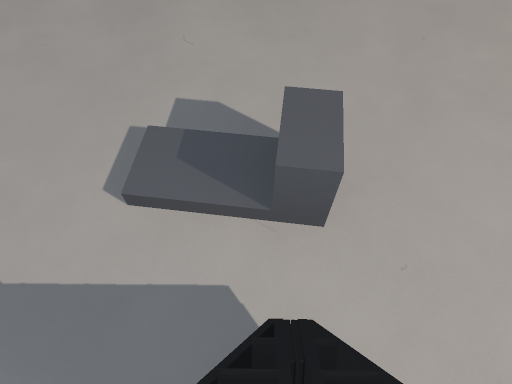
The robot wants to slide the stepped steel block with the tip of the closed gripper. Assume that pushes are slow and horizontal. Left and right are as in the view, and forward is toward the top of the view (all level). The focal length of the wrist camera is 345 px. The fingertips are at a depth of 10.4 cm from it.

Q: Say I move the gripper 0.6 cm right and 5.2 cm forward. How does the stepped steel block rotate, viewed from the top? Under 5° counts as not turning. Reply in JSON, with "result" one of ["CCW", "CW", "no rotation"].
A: {"result": "CCW"}

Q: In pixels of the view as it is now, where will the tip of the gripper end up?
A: [297, 192]

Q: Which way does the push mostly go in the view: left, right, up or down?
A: up

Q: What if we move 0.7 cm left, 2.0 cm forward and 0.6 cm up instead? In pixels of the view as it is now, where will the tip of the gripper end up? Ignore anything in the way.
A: [267, 267]

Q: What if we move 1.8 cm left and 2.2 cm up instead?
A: [222, 323]

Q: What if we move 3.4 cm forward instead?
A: [284, 236]

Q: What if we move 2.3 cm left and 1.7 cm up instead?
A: [206, 327]
